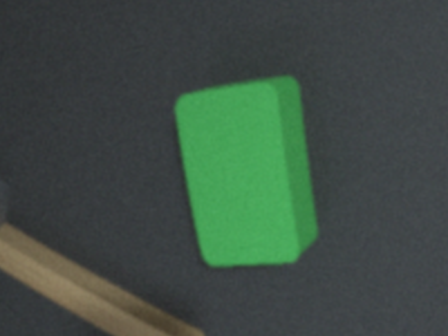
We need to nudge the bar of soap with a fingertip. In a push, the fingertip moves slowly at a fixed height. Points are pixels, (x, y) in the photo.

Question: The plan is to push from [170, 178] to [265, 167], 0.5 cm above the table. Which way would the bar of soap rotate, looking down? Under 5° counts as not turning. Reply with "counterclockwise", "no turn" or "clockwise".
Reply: no turn

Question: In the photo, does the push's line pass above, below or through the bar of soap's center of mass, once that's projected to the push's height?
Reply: Through it

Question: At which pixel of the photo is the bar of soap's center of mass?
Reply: [247, 172]
